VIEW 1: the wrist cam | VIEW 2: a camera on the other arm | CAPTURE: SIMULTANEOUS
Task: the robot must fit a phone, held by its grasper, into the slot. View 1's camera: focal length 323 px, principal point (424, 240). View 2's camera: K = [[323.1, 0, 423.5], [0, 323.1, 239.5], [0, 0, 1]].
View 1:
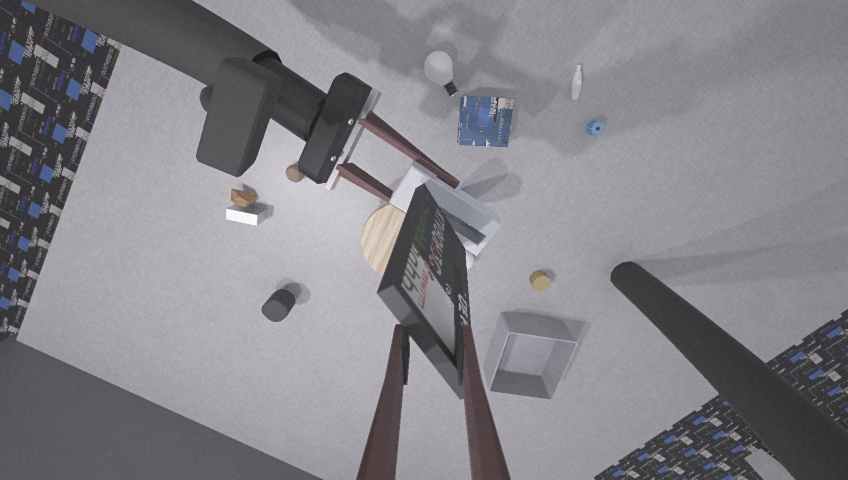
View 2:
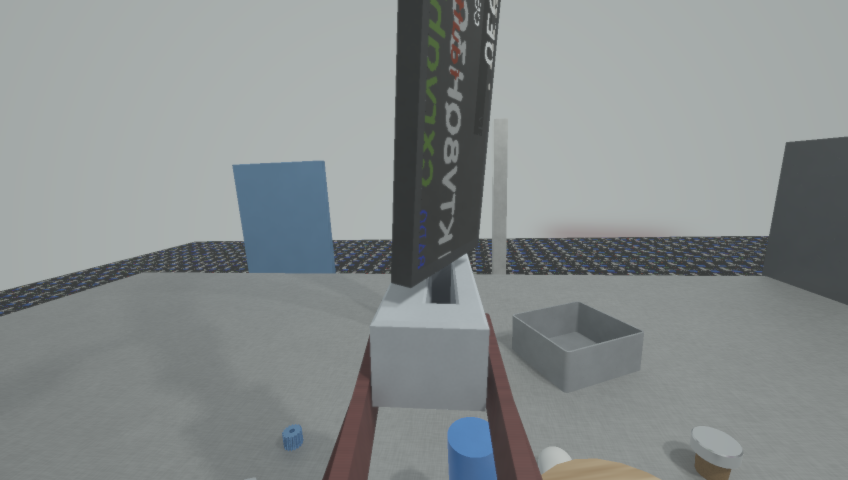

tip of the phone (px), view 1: (441, 219)
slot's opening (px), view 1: (449, 220)
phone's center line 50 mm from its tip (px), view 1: (438, 248)
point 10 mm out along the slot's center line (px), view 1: (450, 225)
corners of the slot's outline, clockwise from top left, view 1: (418, 193), (486, 236), (478, 245), (411, 204)
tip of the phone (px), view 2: (442, 261)
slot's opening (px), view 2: (441, 272)
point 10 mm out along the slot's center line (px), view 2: (441, 250)
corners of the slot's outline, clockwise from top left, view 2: (431, 253), (451, 254), (456, 303), (425, 302)
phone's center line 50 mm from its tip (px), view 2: (451, 130)
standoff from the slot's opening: 7 mm
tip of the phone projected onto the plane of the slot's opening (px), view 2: (442, 278)
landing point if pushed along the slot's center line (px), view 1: (441, 216)
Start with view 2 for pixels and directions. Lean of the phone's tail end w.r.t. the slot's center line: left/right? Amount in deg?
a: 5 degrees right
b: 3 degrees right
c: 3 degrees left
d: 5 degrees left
b
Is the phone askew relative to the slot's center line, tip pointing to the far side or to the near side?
far side
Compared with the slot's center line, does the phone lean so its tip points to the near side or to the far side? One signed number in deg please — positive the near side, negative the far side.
-2
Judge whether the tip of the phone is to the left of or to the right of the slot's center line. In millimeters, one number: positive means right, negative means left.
1
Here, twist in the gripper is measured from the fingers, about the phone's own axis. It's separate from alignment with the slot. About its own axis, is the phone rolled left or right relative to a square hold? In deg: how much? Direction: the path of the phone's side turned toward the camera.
right, 31 degrees
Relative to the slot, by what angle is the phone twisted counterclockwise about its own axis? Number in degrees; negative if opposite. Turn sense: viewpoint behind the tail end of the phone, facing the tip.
-25
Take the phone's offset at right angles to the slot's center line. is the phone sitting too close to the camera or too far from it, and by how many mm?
too close to the camera, 8 mm
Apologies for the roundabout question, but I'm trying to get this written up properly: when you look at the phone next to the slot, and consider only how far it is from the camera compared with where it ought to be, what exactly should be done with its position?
Move it farther from the camera
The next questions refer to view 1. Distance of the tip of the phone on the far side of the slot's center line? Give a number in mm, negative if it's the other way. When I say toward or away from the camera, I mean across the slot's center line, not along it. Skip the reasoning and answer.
-4
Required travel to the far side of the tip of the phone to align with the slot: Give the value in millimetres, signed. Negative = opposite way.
4
